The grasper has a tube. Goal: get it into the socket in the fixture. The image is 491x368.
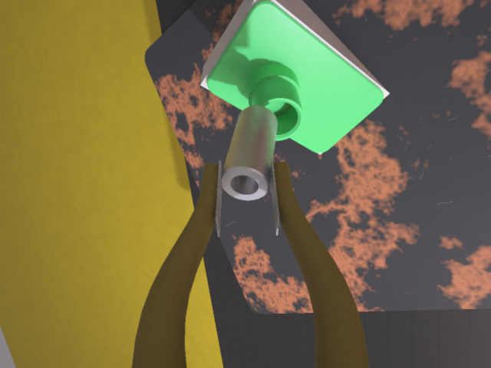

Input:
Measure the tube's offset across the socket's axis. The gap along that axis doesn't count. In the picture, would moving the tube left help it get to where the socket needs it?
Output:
No

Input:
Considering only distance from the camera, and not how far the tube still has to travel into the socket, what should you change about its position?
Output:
Move it farther from the camera

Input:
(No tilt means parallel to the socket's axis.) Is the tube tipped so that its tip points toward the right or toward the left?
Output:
Its tip points toward the right.
